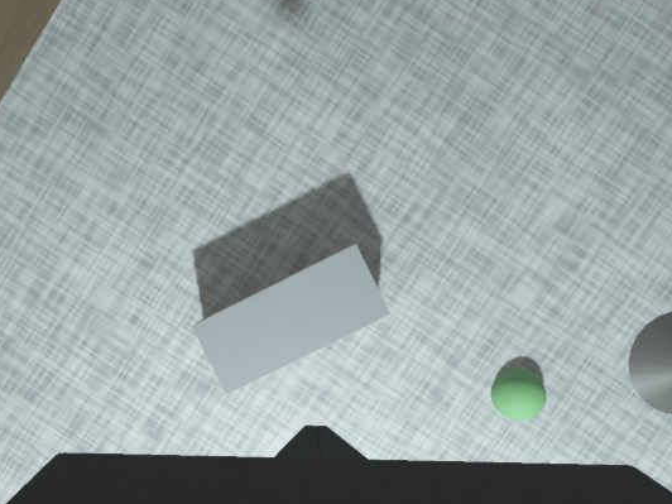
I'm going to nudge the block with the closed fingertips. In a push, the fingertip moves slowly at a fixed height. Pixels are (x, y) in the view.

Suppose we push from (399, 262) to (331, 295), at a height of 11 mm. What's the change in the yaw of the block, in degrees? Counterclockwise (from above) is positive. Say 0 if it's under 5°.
0

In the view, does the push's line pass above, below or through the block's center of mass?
Through it

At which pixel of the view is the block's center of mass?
(290, 316)

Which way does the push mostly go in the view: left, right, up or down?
left
